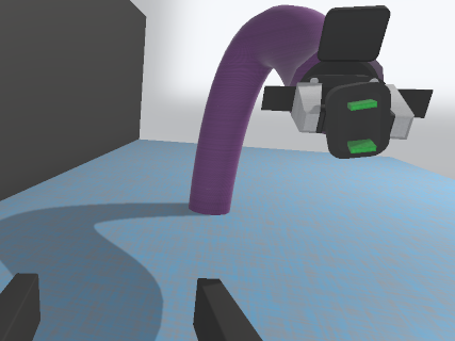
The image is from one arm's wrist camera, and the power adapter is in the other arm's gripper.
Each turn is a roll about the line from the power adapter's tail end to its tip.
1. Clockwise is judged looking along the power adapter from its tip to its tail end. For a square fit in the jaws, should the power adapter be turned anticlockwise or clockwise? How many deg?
13° clockwise
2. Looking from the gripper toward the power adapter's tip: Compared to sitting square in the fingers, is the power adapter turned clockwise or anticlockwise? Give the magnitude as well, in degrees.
13° clockwise
